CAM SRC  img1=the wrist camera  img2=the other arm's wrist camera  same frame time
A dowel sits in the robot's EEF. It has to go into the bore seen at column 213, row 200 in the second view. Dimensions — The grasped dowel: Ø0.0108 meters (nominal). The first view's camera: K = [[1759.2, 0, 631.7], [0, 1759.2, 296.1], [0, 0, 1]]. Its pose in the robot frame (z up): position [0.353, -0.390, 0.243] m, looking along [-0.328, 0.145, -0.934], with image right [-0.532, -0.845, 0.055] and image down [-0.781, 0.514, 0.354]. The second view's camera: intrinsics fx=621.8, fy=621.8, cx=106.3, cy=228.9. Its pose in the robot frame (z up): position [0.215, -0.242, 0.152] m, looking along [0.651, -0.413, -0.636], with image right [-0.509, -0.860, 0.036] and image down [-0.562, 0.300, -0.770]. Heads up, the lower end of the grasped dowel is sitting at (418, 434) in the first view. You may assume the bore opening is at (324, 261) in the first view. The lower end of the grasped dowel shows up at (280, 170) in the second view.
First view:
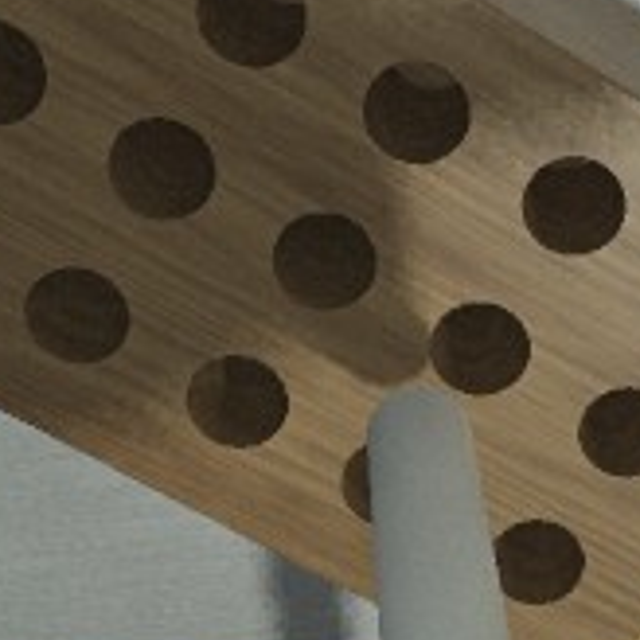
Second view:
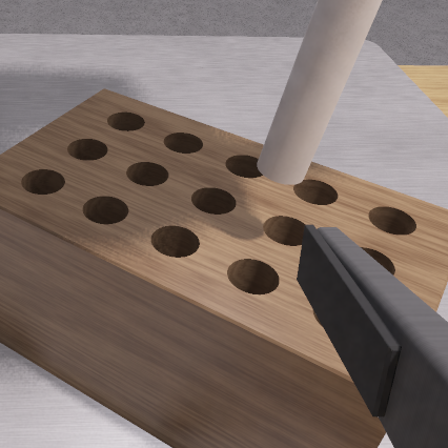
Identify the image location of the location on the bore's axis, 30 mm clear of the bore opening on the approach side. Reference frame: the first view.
(291, 366)

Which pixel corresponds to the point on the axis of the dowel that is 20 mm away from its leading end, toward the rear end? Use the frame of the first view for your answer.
(430, 527)

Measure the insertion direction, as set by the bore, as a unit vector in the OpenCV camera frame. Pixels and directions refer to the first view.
[-0.06, -0.35, 0.93]

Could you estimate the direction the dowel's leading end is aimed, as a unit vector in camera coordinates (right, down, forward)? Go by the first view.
[-0.17, -0.37, 0.92]

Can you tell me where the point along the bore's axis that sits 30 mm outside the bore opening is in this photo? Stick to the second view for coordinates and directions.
(232, 95)

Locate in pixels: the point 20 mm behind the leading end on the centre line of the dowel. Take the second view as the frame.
(312, 90)

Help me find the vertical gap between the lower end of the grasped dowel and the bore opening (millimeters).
18.7

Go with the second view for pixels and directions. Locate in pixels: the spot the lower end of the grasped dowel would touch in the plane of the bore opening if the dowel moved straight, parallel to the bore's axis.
(264, 233)

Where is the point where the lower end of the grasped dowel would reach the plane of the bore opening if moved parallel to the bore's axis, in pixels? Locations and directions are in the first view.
(428, 364)

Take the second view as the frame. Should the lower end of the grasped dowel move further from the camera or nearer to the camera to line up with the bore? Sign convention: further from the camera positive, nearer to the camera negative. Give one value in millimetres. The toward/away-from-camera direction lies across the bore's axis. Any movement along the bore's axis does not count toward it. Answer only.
9.4

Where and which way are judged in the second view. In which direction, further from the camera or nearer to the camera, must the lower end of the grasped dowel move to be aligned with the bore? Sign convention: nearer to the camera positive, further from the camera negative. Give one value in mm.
-9.4

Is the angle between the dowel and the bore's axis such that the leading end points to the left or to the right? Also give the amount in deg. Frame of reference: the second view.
6° left
